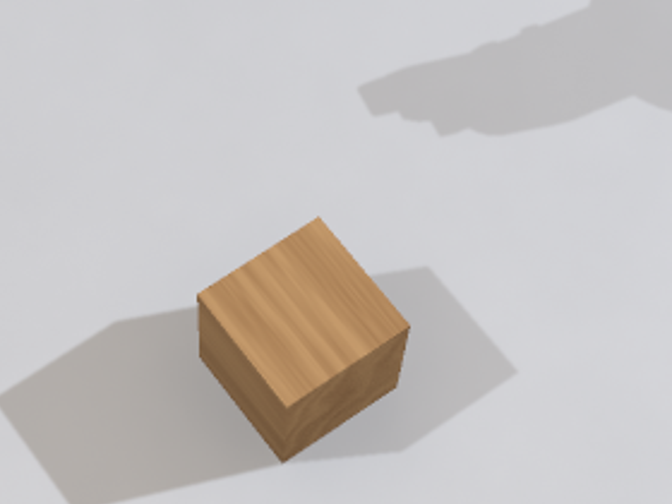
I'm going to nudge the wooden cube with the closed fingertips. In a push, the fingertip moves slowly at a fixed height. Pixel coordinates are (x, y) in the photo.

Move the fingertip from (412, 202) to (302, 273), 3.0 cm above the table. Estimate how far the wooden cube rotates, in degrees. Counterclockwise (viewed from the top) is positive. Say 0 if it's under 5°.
35
